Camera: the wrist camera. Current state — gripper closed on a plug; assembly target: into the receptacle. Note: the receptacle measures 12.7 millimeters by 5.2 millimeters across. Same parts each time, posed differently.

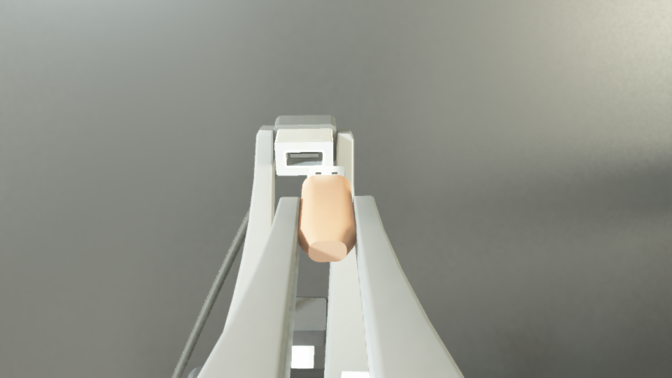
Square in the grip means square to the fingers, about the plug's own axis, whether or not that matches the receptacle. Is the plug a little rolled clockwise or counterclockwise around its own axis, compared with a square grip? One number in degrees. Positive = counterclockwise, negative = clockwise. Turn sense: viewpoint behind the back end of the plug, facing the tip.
0
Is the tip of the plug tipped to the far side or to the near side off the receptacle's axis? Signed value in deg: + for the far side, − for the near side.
0
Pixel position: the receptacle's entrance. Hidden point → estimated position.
[304, 158]
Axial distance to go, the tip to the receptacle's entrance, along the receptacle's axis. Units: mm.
5.8 mm

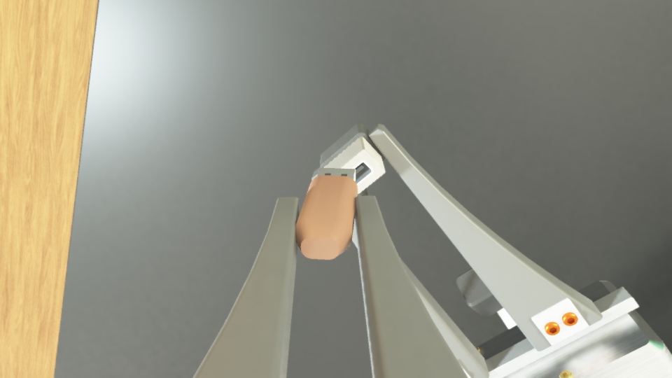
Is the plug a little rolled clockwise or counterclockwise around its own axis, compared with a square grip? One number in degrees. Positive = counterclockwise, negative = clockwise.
0
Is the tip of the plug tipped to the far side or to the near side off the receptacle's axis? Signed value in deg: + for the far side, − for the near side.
+3
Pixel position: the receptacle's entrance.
[354, 177]
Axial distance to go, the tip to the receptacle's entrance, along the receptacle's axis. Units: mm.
11.4 mm

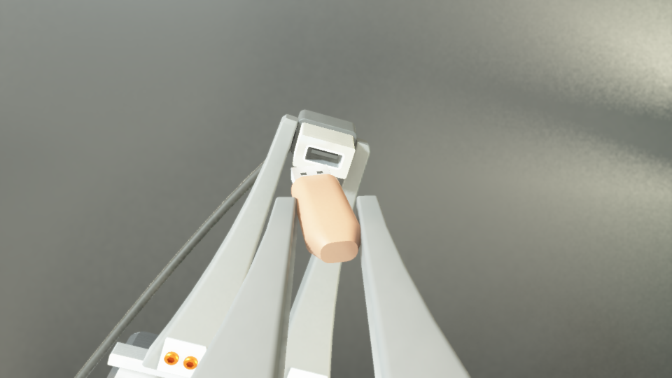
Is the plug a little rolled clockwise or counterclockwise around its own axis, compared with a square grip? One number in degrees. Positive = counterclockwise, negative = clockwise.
0
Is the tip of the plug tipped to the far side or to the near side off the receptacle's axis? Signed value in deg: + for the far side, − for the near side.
-1
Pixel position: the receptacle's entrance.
[323, 157]
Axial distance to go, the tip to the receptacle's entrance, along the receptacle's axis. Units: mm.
10.3 mm

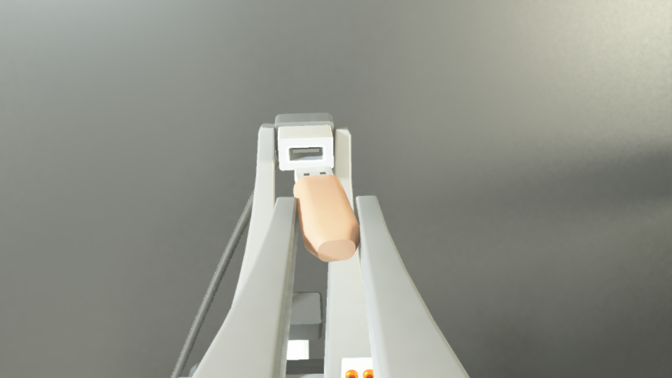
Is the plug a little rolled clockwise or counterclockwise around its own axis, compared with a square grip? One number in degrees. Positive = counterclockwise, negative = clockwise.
0
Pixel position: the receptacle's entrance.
[306, 153]
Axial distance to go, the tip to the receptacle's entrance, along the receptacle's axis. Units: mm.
15.2 mm

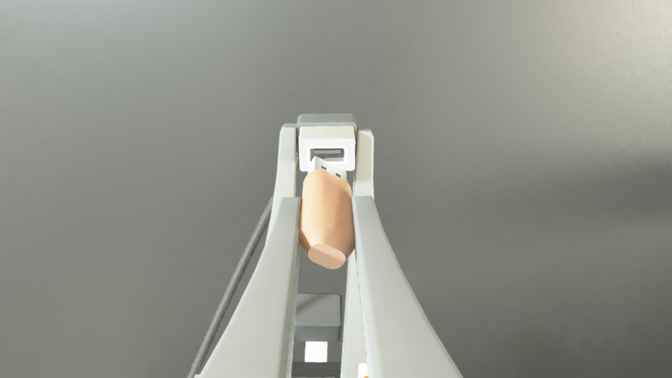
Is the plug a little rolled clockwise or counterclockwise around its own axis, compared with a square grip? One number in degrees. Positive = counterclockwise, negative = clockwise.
-30
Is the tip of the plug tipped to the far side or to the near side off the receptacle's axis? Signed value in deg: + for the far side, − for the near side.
-3
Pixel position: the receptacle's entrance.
[327, 155]
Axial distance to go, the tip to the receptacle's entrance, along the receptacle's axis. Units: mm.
11.8 mm

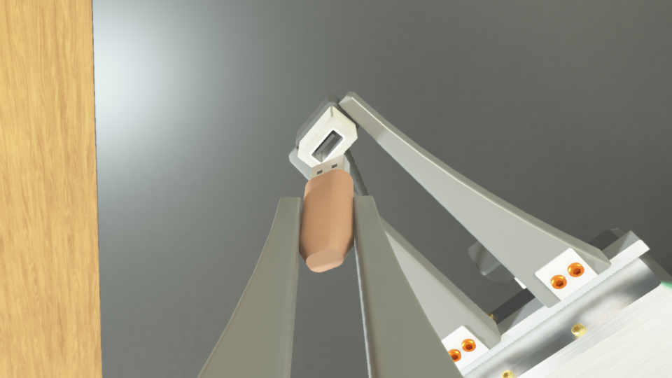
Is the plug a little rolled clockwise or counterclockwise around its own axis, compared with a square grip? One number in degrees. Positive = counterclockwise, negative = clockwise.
+26
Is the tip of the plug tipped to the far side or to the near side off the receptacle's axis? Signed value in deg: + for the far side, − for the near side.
-7
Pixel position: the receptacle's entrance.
[327, 146]
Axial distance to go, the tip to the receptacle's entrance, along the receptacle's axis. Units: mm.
14.3 mm

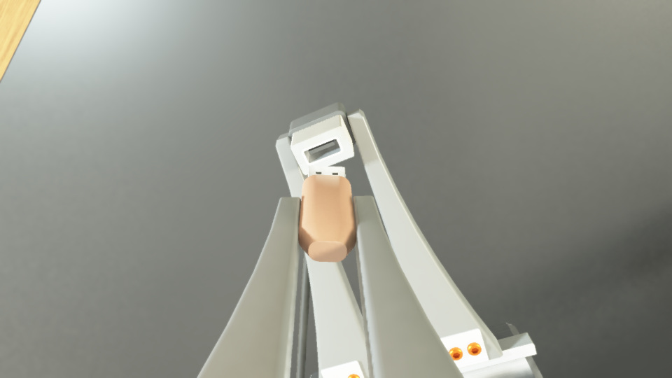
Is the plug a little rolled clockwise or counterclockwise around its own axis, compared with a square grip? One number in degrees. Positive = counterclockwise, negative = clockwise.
-4
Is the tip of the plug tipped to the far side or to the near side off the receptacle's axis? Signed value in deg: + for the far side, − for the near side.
0
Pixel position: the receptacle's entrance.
[322, 151]
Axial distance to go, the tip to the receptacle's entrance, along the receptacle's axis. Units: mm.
11.7 mm

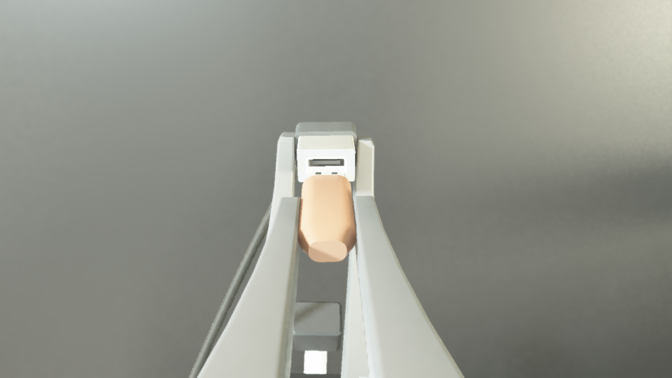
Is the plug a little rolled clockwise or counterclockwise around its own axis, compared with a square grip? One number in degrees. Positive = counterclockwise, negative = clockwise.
0
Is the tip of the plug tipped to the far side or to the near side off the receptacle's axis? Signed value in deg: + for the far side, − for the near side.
0
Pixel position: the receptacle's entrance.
[326, 165]
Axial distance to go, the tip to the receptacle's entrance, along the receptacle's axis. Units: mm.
5.3 mm
